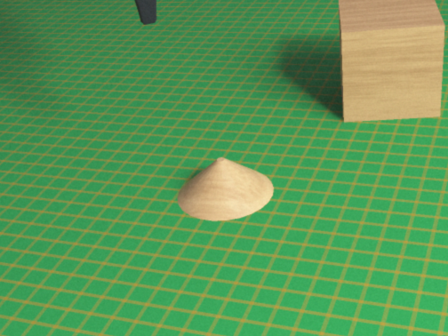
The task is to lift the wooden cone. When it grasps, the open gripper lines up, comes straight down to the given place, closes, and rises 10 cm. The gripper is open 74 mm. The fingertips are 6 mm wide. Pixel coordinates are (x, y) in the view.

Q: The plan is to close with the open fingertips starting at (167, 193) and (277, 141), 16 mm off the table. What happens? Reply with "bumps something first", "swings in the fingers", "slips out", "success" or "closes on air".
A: slips out
